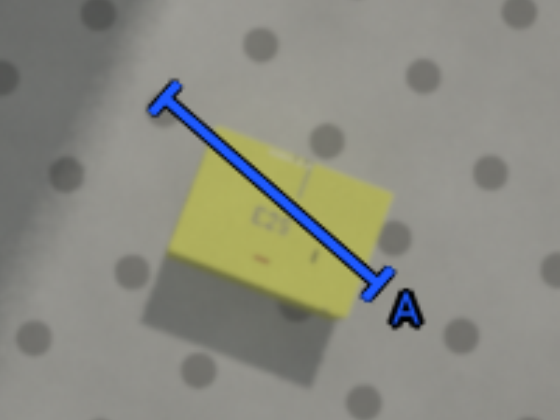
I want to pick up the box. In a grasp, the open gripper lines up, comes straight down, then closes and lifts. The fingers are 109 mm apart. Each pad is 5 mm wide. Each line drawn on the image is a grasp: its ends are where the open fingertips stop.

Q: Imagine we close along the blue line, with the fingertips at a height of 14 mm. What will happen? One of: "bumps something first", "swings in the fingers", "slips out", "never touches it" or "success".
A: success
